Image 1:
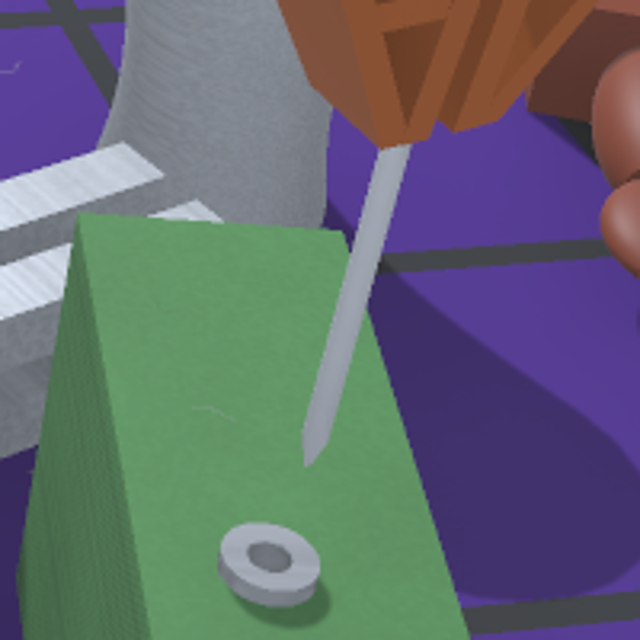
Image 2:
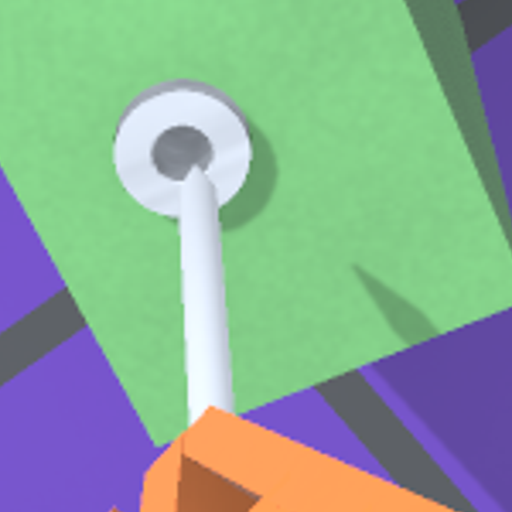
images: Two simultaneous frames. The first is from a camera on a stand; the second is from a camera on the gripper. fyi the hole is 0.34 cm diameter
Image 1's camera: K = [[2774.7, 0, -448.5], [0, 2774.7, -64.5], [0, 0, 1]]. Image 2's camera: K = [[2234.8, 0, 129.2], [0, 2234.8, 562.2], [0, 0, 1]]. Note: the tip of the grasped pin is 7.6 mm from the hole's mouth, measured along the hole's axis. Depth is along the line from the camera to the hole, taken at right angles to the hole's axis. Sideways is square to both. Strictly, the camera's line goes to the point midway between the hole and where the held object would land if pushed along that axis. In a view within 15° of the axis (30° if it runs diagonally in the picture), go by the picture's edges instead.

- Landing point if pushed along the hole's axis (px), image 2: (196, 111)

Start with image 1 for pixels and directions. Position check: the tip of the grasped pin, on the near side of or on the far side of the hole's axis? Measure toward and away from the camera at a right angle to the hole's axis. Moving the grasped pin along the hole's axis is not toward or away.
Far side

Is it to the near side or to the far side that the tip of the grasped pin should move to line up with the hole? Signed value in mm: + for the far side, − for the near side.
-3
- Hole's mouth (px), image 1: (270, 556)
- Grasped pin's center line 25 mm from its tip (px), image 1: (376, 215)
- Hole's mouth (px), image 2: (182, 155)
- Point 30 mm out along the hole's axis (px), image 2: (174, 426)
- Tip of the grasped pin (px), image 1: (306, 466)
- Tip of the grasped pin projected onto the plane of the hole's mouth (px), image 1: (289, 539)

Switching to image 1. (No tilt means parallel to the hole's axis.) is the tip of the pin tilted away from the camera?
yes
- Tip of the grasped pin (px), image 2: (195, 167)
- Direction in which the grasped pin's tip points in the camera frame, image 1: [-0.06, 0.84, 0.54]
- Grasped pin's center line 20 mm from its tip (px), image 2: (208, 361)
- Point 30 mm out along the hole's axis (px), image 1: (340, 249)

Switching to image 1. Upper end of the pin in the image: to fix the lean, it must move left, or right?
left

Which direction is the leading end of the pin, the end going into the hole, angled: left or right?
left

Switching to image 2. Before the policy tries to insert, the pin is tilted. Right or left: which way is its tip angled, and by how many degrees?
Left, 2 degrees

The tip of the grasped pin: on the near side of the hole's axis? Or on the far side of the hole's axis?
Near side

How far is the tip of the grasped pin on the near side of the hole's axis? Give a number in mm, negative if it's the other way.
3
